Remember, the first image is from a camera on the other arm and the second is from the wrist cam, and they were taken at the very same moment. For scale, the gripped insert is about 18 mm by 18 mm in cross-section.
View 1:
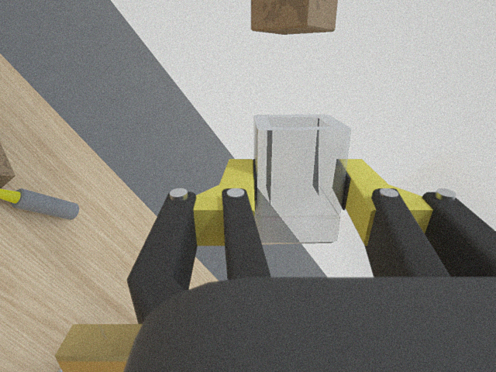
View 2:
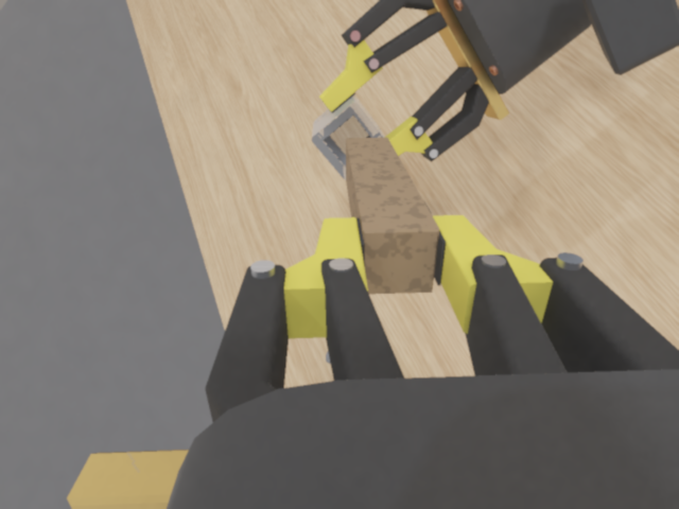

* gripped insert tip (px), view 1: (293, 31)
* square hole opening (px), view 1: (297, 121)
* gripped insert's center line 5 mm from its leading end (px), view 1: (294, 12)
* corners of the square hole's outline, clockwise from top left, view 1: (267, 116), (318, 116), (332, 126), (272, 127)
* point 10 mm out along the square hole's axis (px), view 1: (299, 90)
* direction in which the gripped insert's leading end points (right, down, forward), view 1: [0.00, 0.93, 0.38]
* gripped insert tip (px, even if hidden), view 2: (366, 158)
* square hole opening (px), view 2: (350, 143)
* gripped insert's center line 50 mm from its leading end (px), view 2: (379, 200)
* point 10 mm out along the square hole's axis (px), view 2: (351, 148)
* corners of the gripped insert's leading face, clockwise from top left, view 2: (346, 139), (386, 138), (384, 176), (346, 177)
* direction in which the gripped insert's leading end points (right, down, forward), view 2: [-0.03, -0.48, 0.88]
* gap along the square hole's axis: 26.8 mm
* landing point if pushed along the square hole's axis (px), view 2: (361, 143)
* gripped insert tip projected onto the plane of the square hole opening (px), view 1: (289, 123)
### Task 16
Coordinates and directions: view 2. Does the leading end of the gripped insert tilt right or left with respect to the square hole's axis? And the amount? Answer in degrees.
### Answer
0 deg
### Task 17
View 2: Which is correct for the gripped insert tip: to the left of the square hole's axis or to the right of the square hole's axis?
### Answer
right
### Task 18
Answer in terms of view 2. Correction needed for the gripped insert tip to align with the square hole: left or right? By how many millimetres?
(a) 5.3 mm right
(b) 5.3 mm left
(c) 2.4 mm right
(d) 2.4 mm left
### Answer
b
